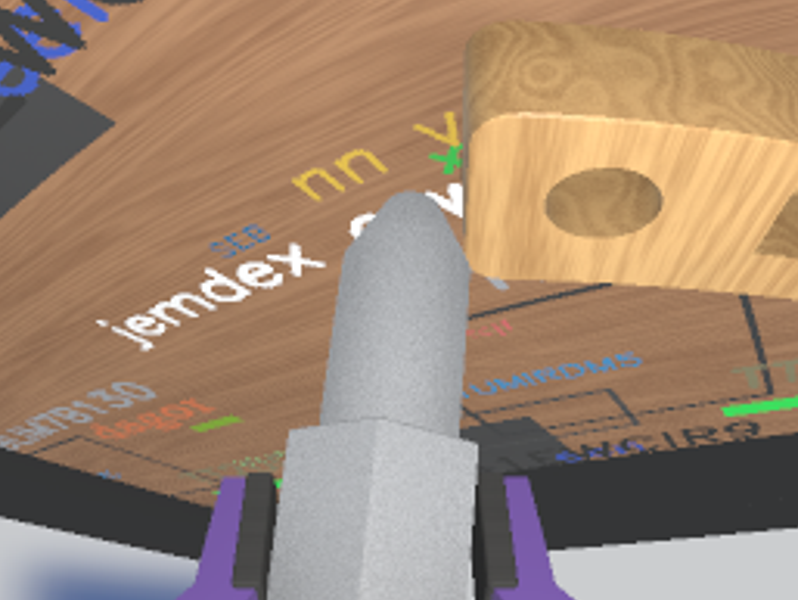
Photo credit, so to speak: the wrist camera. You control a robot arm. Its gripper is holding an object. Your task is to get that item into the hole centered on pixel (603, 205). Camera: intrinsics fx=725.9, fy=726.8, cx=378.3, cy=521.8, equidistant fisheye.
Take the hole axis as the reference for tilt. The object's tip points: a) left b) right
b

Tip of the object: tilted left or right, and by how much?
Right by 4°

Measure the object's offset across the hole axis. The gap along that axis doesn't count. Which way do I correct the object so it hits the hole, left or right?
right

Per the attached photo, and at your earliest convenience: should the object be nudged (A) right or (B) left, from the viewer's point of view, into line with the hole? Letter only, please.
A

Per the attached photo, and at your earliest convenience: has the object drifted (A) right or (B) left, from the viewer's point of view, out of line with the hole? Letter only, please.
B
